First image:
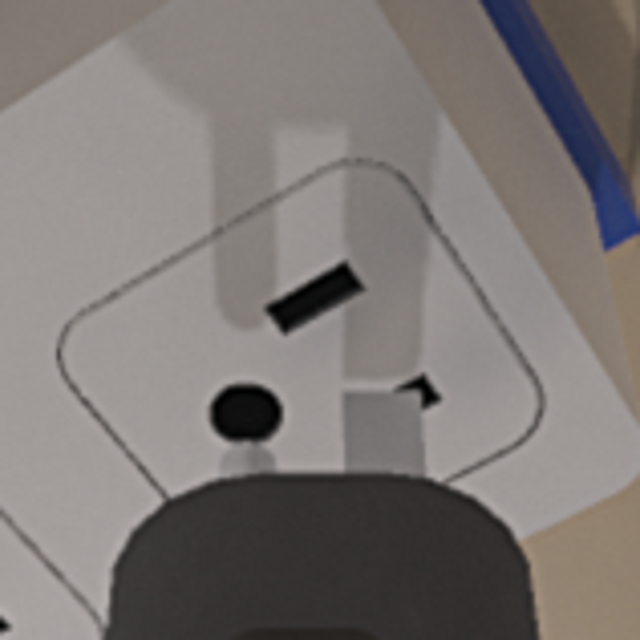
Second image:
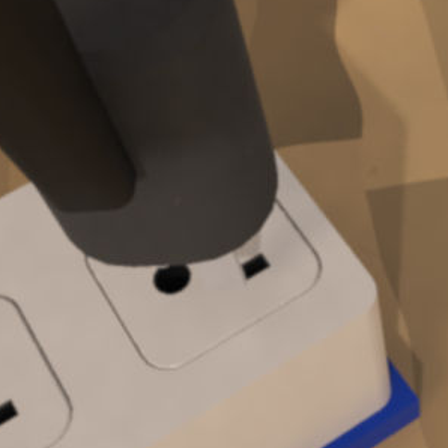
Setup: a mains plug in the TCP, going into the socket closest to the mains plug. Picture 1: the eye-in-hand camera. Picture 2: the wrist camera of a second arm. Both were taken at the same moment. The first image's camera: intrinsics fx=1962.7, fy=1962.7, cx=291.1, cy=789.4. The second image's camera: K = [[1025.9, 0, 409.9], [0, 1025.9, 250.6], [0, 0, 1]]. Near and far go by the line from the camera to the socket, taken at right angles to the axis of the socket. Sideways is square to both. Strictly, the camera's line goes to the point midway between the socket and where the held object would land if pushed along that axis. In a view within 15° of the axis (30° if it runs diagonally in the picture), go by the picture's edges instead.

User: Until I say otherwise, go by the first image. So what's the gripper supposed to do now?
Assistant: Twist the mains plug 32° anticlockwise, as seen from its back end. Move the mains plug 1.2 mm to the left and 3.1 mm nearer to the camera. Then guide it straight in.
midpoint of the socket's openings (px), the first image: (303, 383)
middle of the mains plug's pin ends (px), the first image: (318, 461)
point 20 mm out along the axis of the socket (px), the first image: (304, 525)
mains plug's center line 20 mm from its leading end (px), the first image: (320, 614)
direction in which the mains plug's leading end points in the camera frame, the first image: [0.00, -0.70, 0.71]
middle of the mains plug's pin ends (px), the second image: (198, 255)
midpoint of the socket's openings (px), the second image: (202, 260)
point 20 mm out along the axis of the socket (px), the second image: (174, 196)
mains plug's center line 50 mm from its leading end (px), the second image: (110, 52)
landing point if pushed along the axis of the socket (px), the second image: (207, 275)
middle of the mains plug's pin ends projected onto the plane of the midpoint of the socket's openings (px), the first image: (317, 413)
